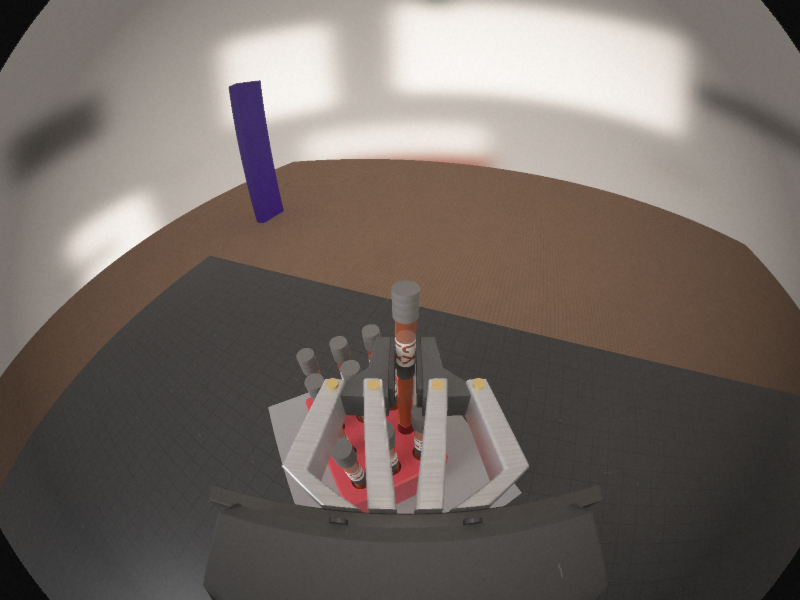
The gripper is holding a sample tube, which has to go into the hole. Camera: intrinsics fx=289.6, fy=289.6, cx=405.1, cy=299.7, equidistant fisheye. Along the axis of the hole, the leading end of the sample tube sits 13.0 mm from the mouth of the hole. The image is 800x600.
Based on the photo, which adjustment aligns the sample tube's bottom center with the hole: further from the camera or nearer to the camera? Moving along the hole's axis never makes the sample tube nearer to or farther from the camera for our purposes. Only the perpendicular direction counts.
Further
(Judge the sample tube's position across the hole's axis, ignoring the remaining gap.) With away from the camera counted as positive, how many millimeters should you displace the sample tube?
2.8 mm
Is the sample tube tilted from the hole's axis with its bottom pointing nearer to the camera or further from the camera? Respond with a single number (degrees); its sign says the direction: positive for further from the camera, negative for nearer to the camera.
-2.8
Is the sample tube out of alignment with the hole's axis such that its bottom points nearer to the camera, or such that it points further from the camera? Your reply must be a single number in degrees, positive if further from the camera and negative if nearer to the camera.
-2.8
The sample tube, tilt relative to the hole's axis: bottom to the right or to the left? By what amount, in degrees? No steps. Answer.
2.4° left
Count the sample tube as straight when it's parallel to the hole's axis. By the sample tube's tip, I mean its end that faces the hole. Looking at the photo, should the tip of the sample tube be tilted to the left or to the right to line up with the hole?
To the right.
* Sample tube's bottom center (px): [405, 421]
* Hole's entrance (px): [406, 426]
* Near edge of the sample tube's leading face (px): [406, 427]
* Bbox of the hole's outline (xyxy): [397, 419, 414, 434]
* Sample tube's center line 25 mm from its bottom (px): [405, 398]
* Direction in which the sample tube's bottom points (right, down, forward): [0.00, 0.81, 0.59]
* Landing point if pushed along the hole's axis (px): [406, 430]
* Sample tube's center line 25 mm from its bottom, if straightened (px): [403, 400]
